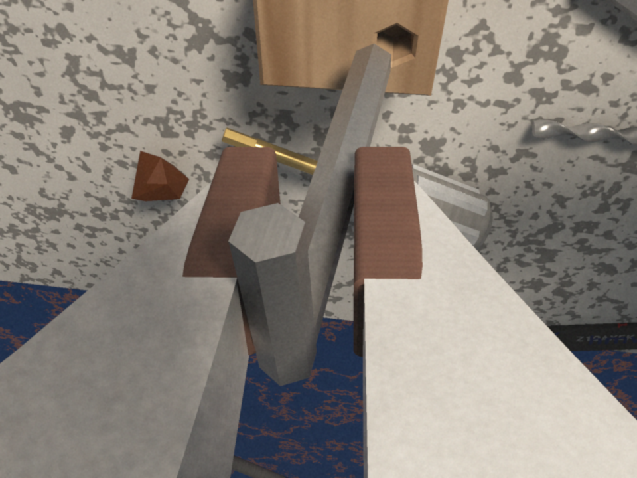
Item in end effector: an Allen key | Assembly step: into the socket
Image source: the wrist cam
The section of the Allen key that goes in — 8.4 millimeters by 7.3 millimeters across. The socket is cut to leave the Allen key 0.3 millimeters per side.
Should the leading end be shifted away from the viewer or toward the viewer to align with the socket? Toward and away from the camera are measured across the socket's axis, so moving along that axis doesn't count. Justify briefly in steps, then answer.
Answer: Leading end at [373, 60], socket at [394, 45]
Gap along the axis ≈ 7.8 mm
Pushed straight in, it lands at [375, 38]
Its miss has a component of 6.6 px toward the viewer
Scale that way ≈ 4.12 px/mm
Offset = 6.6 / 4.12 = 1.6 mm
Final answer: away
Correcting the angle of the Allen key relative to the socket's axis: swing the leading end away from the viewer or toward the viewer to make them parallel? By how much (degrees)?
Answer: 1° toward
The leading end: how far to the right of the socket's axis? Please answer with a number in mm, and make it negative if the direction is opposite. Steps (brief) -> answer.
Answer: Leading end at [373, 60], socket at [394, 45]
Gap along the axis ≈ 7.8 mm
Pushed straight in, it lands at [375, 38]
Its miss has a component of 19.6 px to the left
Scale that way ≈ 4.67 px/mm
Offset = 19.6 / 4.67 = 4.2 mm
Final answer: -4.2
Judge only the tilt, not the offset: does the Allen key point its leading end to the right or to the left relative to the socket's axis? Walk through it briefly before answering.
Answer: Leading end at [373, 60]
50 mm back along its center line: [316, 244]
If it were straight, that would be at [360, 250]
The difference has a component of 44.3 px to the left
At about 6.45 px/mm, that's 44.3 / 6.45 = 6.9 mm
Its tail end leans asin(6.9 / 50) = 8° that way, so its leading end points to the right
Final answer: right
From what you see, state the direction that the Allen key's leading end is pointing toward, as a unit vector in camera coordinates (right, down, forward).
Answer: [0.23, -0.75, 0.61]
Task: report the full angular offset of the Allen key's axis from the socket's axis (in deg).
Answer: 8
